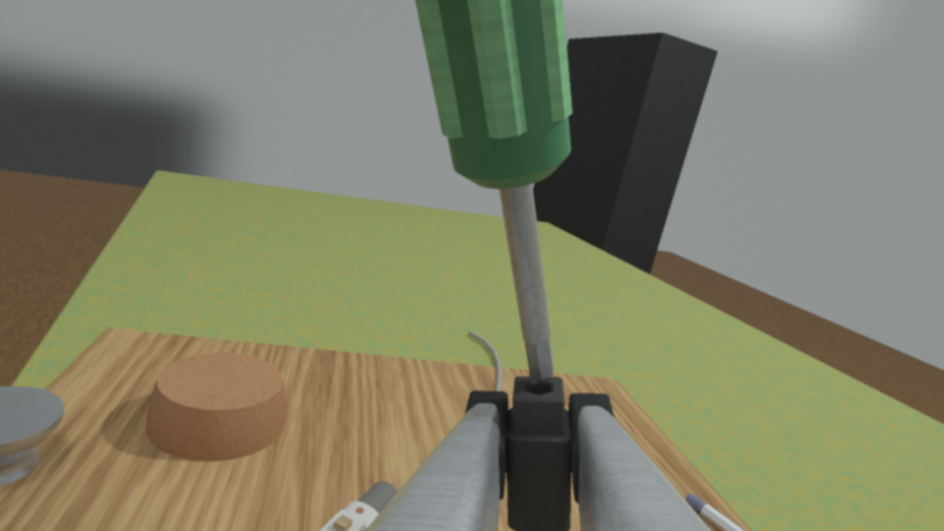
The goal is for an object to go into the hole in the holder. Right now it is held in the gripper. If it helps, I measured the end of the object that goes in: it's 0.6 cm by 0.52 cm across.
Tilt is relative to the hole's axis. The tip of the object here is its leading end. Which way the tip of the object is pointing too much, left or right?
It points too much to the right.

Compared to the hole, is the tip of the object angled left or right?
Right.

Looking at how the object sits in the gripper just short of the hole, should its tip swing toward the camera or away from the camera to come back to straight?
Its tip should swing 18° toward the camera.

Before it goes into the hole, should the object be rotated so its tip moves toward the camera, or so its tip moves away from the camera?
It should be rotated so its tip moves toward the camera.

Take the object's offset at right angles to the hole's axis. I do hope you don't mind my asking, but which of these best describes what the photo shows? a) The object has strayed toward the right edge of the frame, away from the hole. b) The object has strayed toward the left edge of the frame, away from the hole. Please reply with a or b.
a

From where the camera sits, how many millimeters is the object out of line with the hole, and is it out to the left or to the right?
1 mm, to the right

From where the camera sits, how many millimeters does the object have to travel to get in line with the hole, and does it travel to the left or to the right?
1 mm, to the left

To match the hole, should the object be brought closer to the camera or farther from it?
Closer

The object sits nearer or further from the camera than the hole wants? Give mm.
Further, 3 mm.

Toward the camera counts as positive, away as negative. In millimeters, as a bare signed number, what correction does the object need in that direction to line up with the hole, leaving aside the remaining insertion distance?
3
